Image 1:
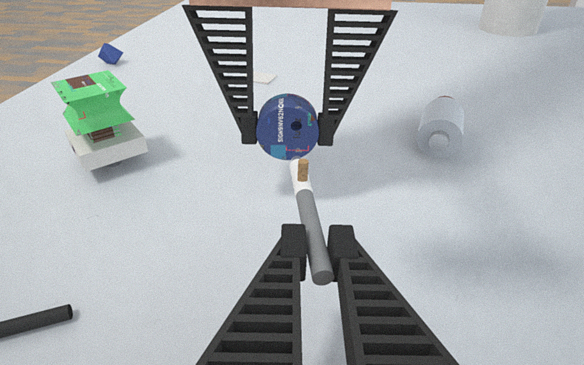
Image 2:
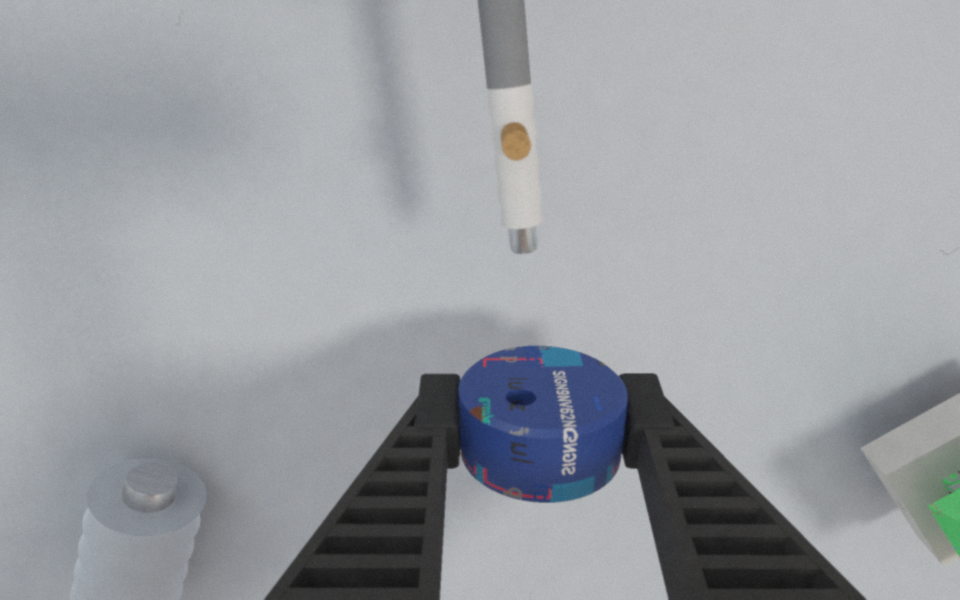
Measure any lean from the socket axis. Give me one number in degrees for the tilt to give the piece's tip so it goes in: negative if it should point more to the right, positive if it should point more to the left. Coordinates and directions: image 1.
-6°
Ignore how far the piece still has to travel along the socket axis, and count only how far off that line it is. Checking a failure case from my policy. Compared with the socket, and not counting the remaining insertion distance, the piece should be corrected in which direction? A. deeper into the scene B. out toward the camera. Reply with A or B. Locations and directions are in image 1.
B
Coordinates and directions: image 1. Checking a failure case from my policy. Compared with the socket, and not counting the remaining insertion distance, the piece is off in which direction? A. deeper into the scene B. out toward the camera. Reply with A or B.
A
